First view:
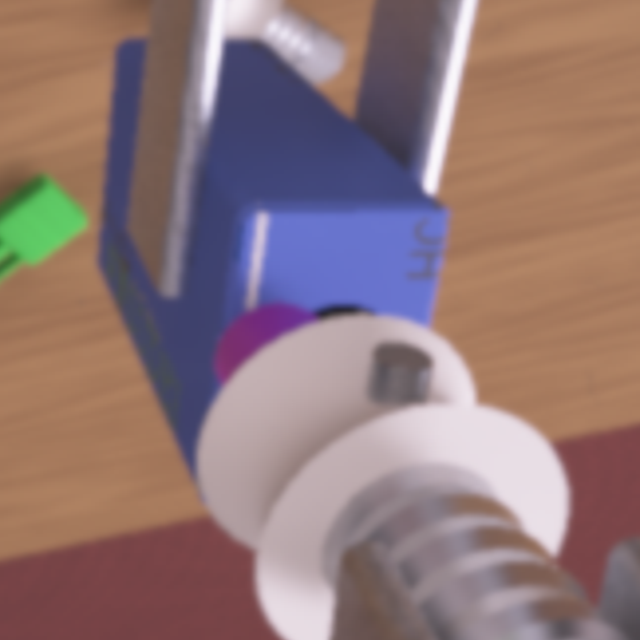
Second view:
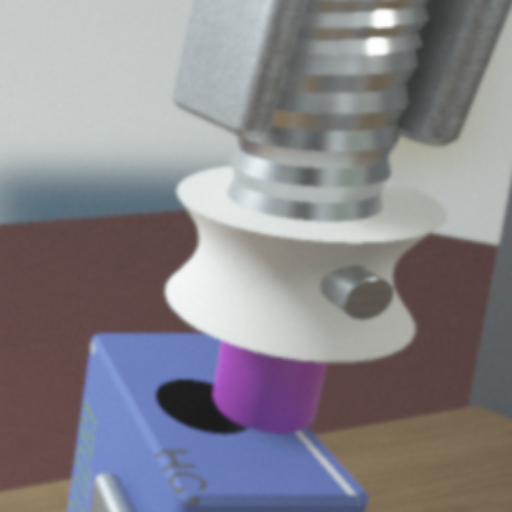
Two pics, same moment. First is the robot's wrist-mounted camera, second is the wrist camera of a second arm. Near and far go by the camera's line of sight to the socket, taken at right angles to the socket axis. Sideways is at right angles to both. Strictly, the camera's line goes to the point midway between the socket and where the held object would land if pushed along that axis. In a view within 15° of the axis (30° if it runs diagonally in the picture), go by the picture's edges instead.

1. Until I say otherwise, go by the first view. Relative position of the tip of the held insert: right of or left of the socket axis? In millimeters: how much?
5.3 mm left

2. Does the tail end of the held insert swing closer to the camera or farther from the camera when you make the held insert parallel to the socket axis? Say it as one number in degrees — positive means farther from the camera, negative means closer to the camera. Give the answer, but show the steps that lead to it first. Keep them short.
If it were straight, the held insert would be seen about 37° from end-on
It's seen about 39° from end-on
Its tail end leans 39 - 37 = 2° farther from the camera, so its tip points closer to the camera
=> -2

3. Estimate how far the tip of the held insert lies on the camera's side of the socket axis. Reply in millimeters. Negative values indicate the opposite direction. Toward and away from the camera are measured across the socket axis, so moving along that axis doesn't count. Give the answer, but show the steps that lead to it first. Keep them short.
The first view: tip at (268, 350), socket at (334, 355)
The second view: tip at (261, 406), socket at (203, 405)
Let g be the gap along the axis, d the offset away from the first view's camera, and s the offset to the right in the first view
s ≈ -5.3 mm
In the first view it looks -3.8 mm out along the axis: 0.62 g + 0.79 d + 0.02 s = -3.8
In the second view it looks 6.8 mm across the axis (right is positive): -0.91 d - 0.4 s = 6.8
Solving: g = 0.6 mm, d = -5.1 mm
=> 5.1

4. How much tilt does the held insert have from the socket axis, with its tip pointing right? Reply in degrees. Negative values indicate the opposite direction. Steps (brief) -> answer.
Tip at (268, 350)
30 mm back along its center line: (416, 546)
If it were straight, that would be at (392, 547)
The difference has a component of 20.4 px right
At about 12.53 px/mm, that's 20.4 / 12.53 = 1.6 mm
Its tail end leans asin(1.6 / 30) = 3° that way, so its tip points left
=> -3
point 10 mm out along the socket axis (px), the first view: (374, 410)
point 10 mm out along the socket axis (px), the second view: (218, 341)
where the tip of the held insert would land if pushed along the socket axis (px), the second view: (260, 409)
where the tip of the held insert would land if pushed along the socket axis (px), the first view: (267, 348)

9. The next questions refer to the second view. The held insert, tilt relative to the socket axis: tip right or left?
right

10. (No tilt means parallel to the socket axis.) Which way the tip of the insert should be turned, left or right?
It should be turned to the left.
